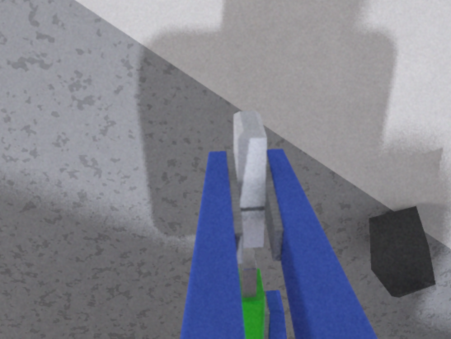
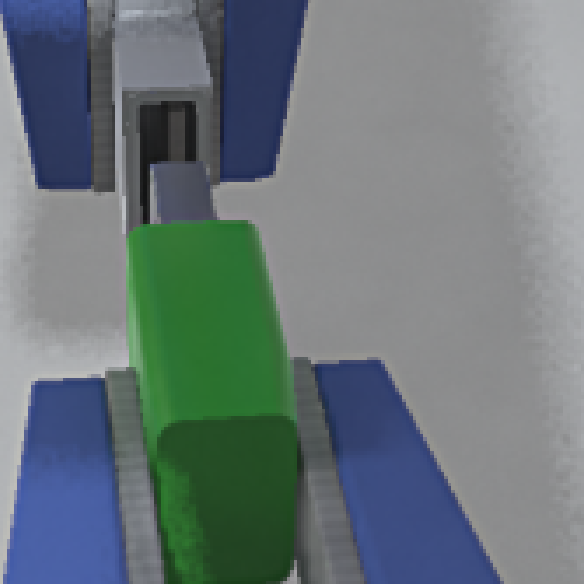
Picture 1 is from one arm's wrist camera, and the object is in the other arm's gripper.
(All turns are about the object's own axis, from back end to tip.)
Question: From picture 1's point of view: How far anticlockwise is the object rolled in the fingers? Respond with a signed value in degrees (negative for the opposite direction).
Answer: 0
